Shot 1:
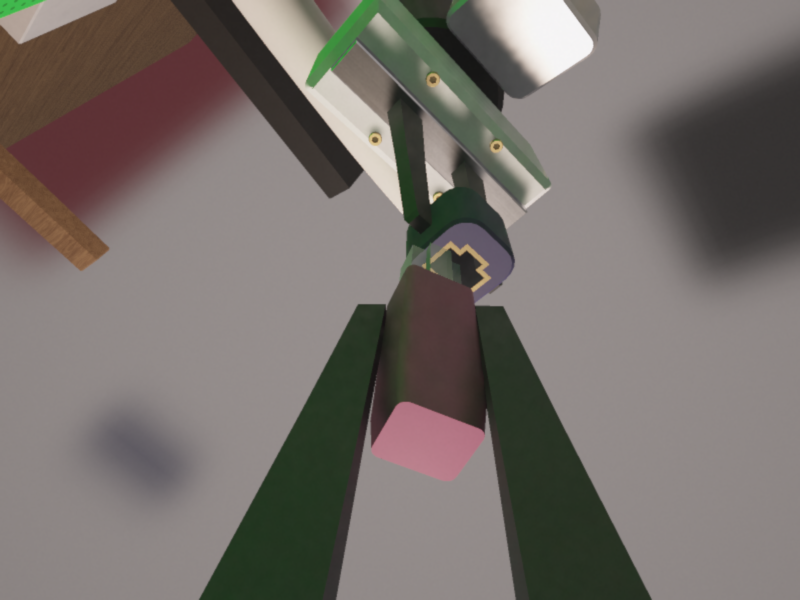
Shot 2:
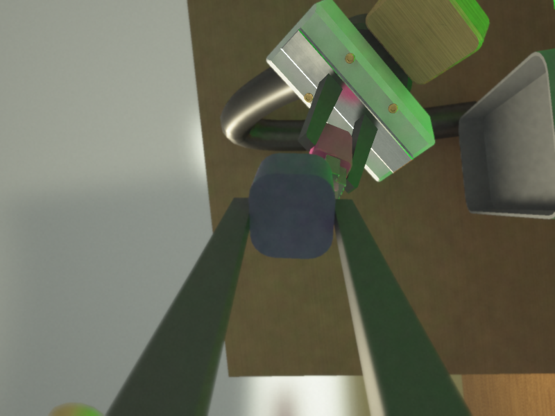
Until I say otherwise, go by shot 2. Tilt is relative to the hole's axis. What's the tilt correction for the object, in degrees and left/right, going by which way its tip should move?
5° right

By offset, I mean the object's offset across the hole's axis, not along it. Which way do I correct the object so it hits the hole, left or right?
left

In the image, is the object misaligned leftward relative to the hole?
No

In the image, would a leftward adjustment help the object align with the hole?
Yes

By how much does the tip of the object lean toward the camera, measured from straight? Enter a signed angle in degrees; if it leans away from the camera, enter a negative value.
-2°

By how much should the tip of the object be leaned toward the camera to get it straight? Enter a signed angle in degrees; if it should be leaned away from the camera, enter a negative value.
2°
